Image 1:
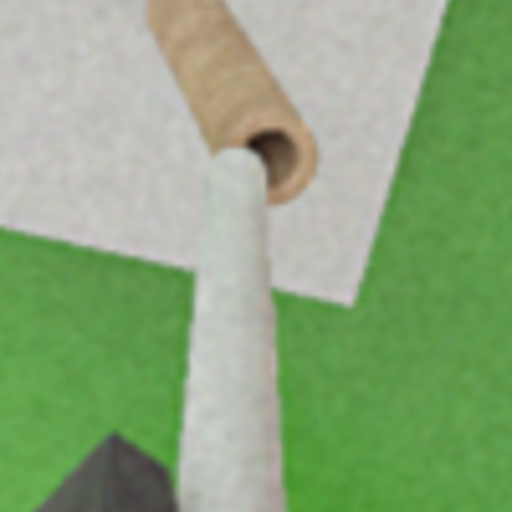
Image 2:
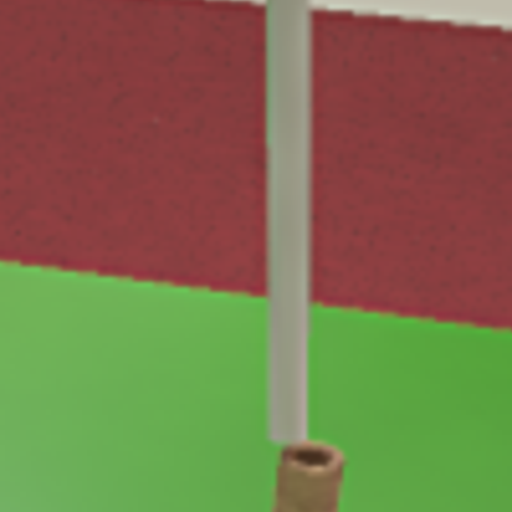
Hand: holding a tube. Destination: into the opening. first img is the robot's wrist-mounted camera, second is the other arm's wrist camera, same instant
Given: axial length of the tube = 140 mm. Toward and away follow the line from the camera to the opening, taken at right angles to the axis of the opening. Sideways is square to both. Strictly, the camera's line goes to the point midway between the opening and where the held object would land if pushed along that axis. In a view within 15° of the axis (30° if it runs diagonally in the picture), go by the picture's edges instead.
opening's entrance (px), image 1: [270, 160]
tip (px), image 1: [236, 177]
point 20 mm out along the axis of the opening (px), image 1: [309, 228]
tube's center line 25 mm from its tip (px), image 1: [235, 227]
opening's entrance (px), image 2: [312, 455]
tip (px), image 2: [288, 438]
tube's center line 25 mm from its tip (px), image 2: [288, 273]
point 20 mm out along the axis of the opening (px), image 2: [329, 334]
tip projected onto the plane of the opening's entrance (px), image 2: [286, 451]
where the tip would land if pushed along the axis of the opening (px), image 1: [232, 169]
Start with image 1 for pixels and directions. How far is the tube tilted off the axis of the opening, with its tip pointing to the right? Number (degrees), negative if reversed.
+4.7
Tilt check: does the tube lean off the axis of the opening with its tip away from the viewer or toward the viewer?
away
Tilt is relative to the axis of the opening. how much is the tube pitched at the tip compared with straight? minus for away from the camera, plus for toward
-12.2°
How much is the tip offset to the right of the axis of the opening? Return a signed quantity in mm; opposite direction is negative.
-3.9
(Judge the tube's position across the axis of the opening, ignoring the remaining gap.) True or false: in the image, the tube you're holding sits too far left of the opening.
True
